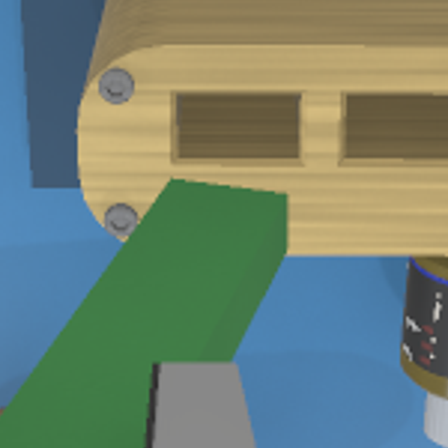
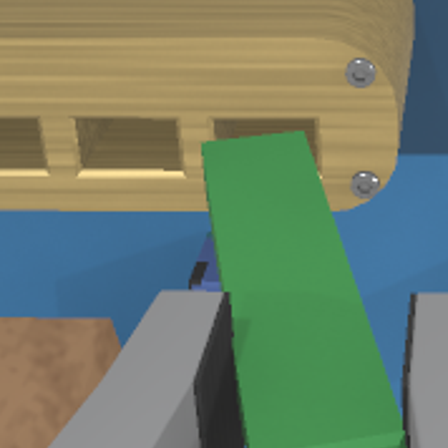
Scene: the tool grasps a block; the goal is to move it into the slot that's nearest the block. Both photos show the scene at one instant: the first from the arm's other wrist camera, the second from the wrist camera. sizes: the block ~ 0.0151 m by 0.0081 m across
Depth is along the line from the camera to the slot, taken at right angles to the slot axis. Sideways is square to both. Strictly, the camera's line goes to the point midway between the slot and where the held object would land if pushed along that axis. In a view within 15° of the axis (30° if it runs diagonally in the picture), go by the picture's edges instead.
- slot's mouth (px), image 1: [238, 129]
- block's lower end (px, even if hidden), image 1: [231, 211]
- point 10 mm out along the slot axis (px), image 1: [238, 161]
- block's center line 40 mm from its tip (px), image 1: [122, 390]
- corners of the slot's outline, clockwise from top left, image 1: [176, 96], [301, 96], [299, 161], [177, 160]
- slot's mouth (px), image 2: [265, 147]
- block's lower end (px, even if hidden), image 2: [254, 158]
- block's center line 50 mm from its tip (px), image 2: [300, 350]
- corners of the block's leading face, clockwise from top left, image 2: [206, 144], [297, 134], [299, 171], [210, 182]
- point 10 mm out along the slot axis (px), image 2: [254, 177]
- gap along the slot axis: 13.5 mm
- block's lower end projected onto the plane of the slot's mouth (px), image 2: [268, 118]
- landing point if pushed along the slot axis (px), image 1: [231, 164]
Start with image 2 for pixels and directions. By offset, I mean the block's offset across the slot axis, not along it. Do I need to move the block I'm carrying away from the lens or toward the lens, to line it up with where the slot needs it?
I need to move it away from the lens.
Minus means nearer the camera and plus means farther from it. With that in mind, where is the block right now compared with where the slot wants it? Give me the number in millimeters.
-5.1 mm
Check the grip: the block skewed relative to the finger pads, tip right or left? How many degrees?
left, 16 degrees
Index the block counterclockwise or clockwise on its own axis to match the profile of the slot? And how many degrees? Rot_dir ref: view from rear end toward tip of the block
0 degrees
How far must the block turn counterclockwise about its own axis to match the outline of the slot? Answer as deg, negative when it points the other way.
0
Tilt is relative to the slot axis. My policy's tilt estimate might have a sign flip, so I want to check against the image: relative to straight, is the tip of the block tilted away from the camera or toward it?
The tip is tilted away from the camera.
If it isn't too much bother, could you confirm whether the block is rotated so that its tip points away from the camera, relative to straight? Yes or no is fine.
Yes
